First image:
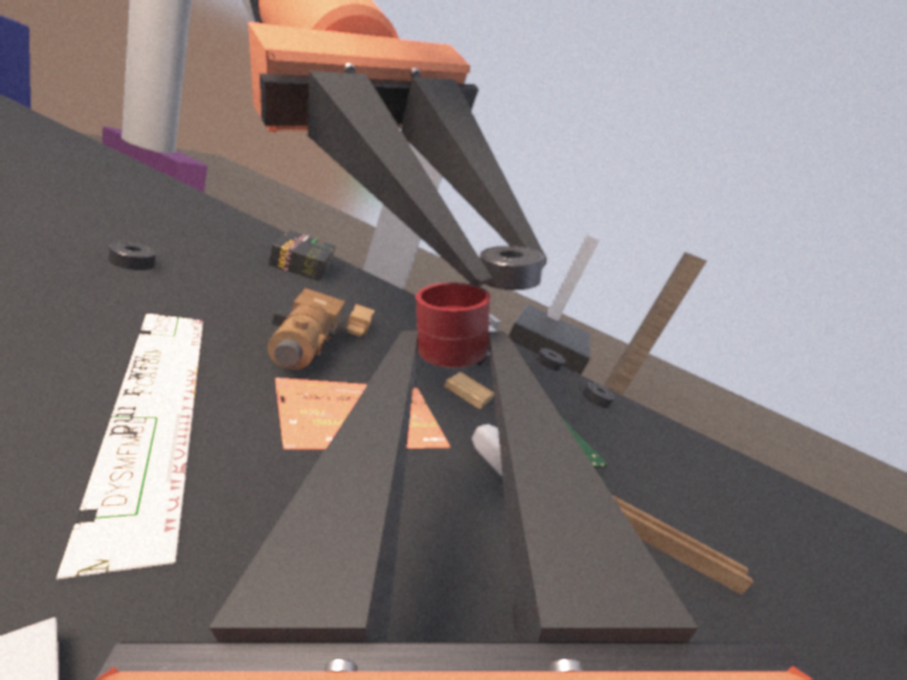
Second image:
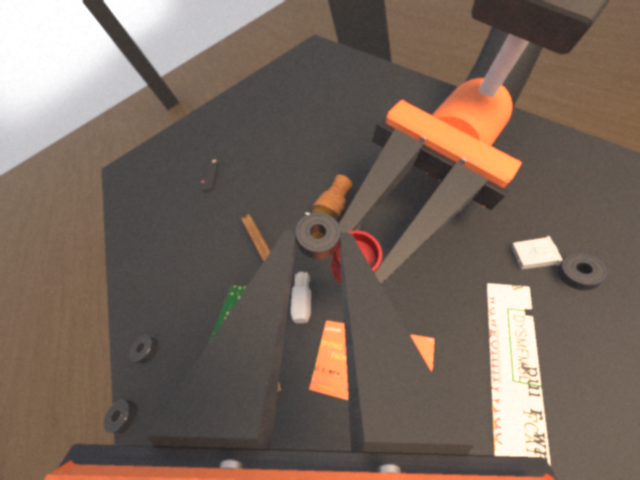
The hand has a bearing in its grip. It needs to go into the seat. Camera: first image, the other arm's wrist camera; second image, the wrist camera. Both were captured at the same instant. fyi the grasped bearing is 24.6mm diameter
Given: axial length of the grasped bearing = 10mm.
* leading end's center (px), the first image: [509, 278]
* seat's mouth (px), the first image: [453, 295]
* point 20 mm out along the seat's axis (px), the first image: [453, 243]
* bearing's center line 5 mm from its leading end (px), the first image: [510, 266]
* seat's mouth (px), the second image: [357, 252]
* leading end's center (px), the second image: [317, 239]
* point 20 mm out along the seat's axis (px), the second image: [362, 237]
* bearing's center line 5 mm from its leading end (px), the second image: [317, 235]
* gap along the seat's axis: 3.2 mm
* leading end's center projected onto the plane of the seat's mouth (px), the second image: [317, 241]
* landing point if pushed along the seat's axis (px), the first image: [509, 286]
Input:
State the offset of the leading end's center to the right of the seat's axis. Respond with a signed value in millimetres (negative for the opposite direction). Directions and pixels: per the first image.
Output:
+21.4
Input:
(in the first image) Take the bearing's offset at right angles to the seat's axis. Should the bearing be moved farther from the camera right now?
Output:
No
